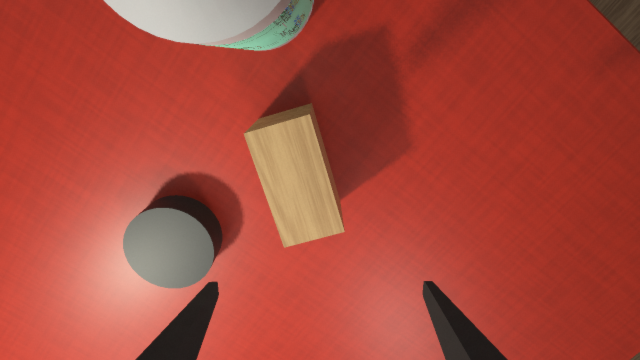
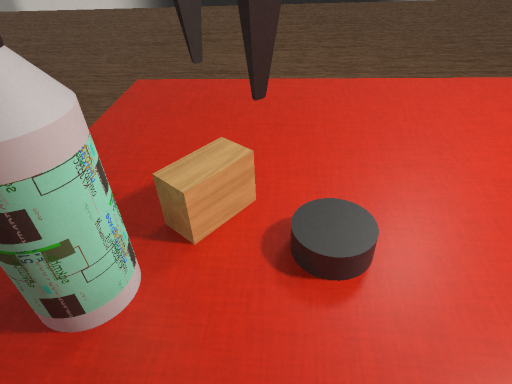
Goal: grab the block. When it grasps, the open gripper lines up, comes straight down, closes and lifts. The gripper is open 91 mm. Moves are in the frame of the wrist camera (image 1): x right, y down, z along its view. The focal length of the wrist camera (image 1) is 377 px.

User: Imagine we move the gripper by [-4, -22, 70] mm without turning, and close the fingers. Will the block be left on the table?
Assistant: No

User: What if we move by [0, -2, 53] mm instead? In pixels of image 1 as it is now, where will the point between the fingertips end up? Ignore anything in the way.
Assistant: [320, 258]

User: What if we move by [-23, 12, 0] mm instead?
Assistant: [267, 315]

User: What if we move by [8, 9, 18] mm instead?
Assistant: [336, 295]

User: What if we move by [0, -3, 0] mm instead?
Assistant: [320, 281]
